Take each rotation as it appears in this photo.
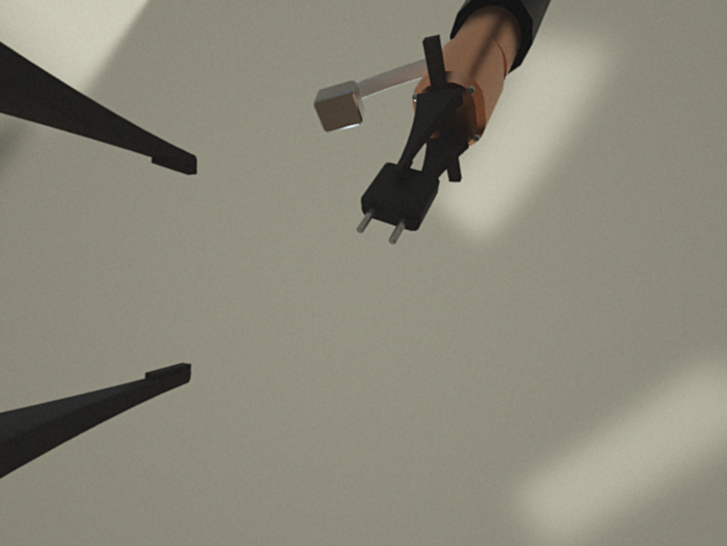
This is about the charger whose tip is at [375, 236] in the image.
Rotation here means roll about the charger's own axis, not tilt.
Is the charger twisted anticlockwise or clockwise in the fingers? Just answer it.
Clockwise
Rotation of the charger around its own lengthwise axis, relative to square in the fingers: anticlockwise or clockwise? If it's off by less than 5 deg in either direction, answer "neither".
Clockwise
